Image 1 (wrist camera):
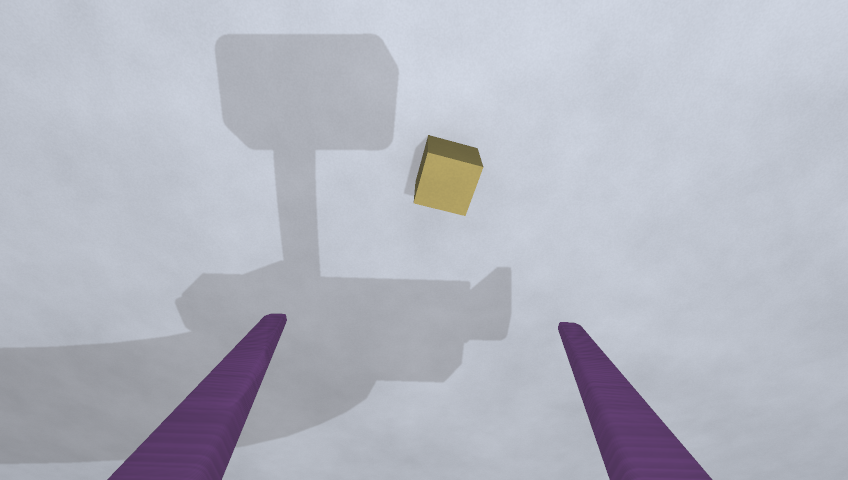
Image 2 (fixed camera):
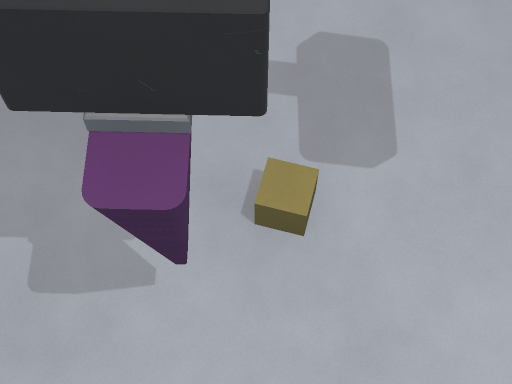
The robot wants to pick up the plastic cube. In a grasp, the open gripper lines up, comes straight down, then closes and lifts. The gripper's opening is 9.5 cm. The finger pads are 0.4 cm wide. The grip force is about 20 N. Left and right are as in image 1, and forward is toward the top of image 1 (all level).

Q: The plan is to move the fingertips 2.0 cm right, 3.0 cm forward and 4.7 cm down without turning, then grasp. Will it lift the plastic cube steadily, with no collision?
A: Yes.

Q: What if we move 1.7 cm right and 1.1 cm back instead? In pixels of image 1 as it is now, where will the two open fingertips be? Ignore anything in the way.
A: (337, 340) and (598, 348)

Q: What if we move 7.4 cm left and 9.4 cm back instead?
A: (171, 459) and (368, 465)

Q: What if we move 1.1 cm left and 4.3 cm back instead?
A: (279, 395) and (511, 402)

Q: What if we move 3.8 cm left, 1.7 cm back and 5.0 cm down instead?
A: (247, 270) and (443, 276)

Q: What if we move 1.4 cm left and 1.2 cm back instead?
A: (255, 342) and (514, 349)

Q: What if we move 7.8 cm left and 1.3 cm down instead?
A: (94, 291) and (342, 298)

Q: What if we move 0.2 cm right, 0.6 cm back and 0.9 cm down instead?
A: (302, 313) and (554, 320)
